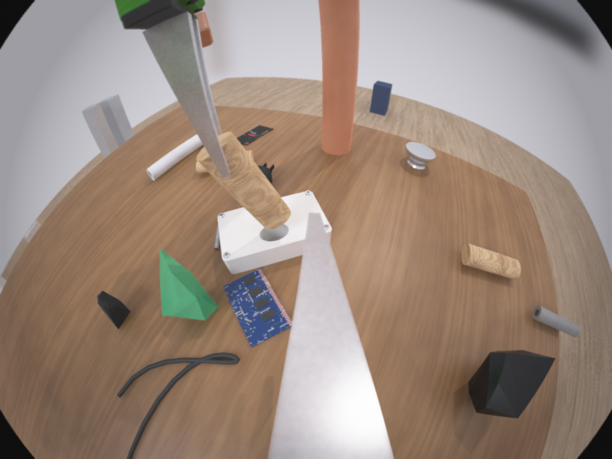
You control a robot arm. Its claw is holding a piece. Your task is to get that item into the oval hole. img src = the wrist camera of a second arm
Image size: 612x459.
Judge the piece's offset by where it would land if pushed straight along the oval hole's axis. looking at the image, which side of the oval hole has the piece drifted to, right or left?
right
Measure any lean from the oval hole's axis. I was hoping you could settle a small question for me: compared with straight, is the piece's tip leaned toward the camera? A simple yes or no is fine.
No
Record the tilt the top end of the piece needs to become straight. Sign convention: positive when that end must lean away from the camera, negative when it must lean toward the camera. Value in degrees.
3.8°
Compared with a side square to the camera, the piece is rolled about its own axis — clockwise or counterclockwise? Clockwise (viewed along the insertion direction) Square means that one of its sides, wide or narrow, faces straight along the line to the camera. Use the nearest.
clockwise
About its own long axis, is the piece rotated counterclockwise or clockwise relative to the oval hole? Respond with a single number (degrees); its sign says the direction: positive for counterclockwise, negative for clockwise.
0.0
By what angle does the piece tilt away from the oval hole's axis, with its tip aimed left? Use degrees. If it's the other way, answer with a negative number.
-21.3
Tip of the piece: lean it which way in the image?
Left
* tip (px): (276, 217)
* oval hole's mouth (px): (274, 232)
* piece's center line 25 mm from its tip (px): (263, 203)
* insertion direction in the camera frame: [0.01, 0.62, 0.78]
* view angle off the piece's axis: 42.6°
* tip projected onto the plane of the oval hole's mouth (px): (279, 230)
